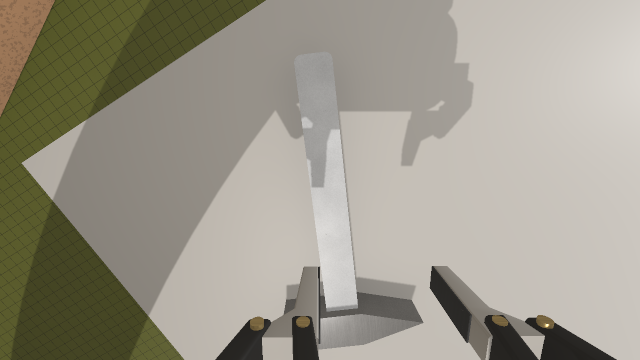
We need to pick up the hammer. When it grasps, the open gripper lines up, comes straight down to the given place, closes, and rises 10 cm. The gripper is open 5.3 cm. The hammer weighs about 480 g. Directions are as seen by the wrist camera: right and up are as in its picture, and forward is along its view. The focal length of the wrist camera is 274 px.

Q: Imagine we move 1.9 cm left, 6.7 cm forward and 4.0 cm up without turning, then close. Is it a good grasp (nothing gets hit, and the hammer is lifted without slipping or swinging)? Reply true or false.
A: false

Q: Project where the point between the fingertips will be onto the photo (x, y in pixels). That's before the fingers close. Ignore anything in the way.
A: [330, 188]

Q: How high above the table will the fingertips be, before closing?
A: 0.7 cm

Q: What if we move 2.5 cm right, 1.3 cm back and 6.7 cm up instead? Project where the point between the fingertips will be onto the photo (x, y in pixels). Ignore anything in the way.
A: [439, 133]

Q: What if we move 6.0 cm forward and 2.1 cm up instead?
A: [357, 216]

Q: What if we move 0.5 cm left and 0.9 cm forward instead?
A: [361, 271]

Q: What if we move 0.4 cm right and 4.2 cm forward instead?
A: [368, 253]

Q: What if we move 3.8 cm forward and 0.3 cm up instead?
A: [362, 250]

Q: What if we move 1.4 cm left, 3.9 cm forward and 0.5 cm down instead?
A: [339, 263]

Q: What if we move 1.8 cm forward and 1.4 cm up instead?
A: [368, 239]

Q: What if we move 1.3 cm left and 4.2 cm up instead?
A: [348, 190]
